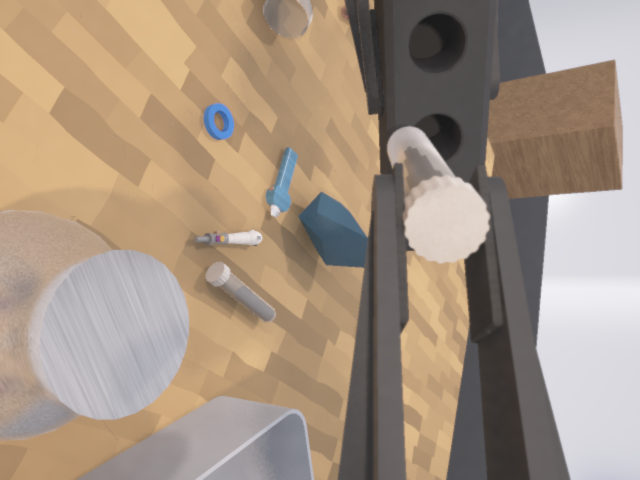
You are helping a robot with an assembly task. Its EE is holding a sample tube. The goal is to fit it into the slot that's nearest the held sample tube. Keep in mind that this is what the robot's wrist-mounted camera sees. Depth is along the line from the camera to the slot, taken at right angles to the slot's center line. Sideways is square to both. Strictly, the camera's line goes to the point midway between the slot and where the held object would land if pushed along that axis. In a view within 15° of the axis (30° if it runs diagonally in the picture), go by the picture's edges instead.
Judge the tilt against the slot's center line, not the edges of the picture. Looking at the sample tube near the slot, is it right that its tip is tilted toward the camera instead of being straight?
No
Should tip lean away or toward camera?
toward
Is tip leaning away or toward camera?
away
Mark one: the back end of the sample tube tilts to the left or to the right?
right
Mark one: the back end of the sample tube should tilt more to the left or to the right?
left
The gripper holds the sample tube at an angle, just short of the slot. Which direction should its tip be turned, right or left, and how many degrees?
Right, 2.5 degrees
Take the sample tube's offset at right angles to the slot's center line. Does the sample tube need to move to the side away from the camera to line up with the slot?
Yes
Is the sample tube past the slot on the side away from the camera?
No
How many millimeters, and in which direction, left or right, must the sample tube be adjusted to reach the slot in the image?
8 mm, right
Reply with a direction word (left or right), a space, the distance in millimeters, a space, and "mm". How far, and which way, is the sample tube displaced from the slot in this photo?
left 8 mm
